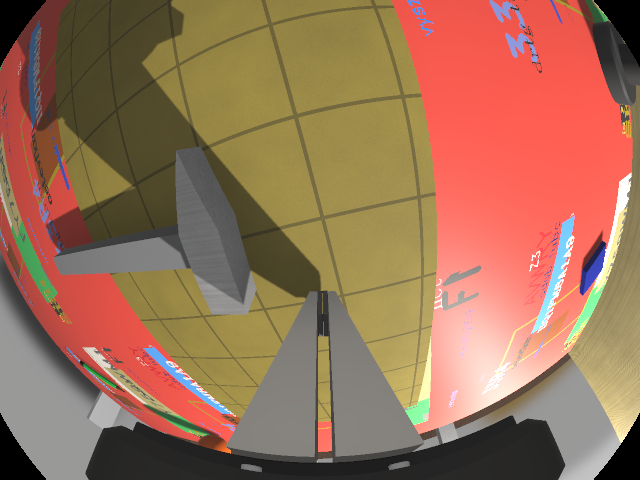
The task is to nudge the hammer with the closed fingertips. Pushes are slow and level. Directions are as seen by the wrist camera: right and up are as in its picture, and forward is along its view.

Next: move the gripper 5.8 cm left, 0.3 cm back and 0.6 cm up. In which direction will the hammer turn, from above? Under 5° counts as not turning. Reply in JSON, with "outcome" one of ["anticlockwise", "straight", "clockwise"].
{"outcome": "clockwise"}

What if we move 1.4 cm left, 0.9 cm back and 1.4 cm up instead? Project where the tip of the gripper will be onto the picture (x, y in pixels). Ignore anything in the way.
(293, 280)
